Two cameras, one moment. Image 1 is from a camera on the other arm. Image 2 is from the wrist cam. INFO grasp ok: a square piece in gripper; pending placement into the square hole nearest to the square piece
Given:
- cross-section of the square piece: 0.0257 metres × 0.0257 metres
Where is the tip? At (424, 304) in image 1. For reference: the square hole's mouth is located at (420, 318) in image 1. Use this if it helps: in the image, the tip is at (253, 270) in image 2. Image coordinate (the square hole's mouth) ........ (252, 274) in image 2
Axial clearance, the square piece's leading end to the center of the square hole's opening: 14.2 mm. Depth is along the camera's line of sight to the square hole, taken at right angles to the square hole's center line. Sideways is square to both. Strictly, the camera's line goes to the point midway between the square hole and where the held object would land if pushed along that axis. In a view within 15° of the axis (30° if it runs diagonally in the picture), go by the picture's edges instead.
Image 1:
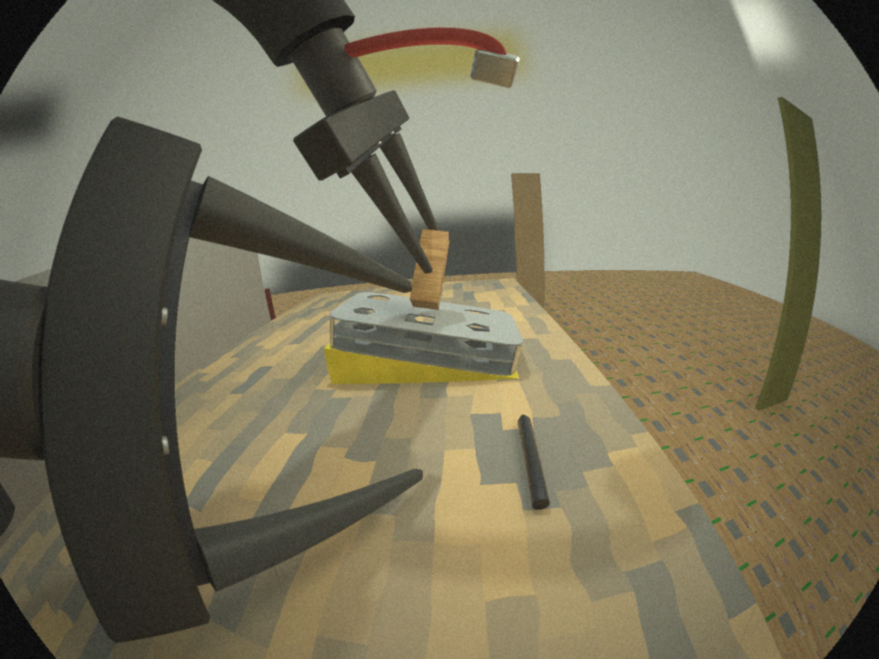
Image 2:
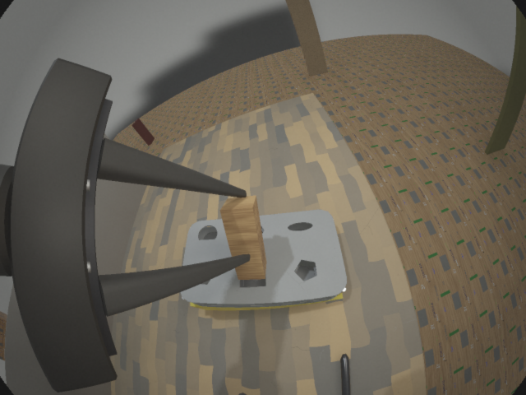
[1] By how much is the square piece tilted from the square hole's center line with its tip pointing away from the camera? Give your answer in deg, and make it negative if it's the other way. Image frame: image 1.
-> -31
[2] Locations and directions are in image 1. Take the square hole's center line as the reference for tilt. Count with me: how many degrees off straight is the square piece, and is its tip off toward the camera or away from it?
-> 31 degrees, toward the camera.
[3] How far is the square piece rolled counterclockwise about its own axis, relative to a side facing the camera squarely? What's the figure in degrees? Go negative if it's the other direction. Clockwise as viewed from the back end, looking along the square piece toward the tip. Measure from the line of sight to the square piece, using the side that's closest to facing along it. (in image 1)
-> -7
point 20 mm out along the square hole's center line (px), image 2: (249, 269)
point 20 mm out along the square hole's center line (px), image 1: (422, 298)
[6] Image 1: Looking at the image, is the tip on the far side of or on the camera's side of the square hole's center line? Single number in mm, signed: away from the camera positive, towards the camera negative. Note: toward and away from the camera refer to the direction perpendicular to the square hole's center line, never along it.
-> 0
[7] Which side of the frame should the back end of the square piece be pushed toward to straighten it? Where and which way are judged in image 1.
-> Left
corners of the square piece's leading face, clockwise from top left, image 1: (409, 299), (437, 302), (438, 310), (412, 306)
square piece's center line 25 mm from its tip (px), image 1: (428, 280)
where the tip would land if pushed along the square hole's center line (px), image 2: (255, 274)
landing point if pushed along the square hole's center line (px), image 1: (423, 319)
